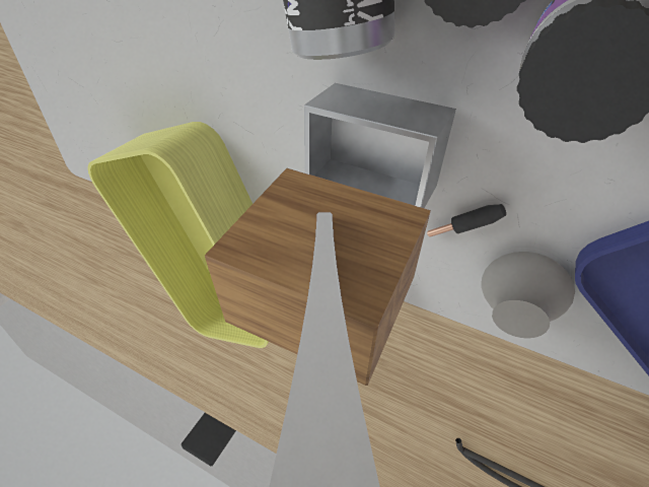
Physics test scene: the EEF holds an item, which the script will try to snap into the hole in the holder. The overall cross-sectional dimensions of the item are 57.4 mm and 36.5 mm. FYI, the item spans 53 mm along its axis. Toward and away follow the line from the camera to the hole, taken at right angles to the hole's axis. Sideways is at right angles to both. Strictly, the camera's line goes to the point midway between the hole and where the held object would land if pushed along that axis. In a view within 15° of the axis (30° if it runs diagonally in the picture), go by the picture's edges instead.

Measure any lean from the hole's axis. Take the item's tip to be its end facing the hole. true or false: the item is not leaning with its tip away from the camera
true

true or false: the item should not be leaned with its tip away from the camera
false

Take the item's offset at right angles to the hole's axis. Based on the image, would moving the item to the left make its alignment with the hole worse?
No

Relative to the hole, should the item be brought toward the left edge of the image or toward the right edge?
It should be brought toward the left edge.

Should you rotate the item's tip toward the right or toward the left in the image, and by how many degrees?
Toward the right, 3°

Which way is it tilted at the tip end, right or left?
left
